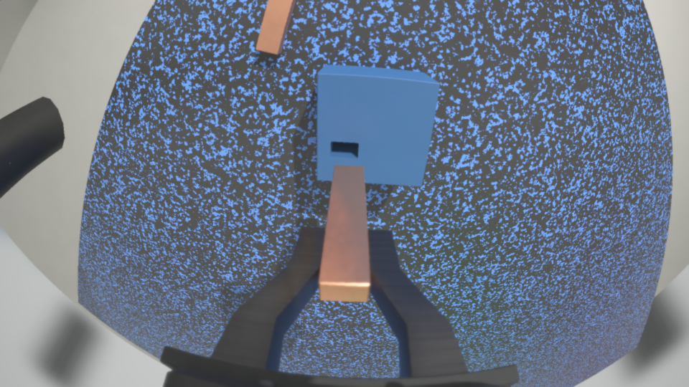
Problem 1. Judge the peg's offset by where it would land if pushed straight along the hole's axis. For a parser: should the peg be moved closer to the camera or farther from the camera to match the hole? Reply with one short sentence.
It should be moved closer to the camera.

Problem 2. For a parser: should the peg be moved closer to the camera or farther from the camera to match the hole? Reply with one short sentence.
It should be moved closer to the camera.

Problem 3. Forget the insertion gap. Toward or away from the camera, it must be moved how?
Toward the camera

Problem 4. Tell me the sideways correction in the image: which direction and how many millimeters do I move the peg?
Left, 3.8 mm
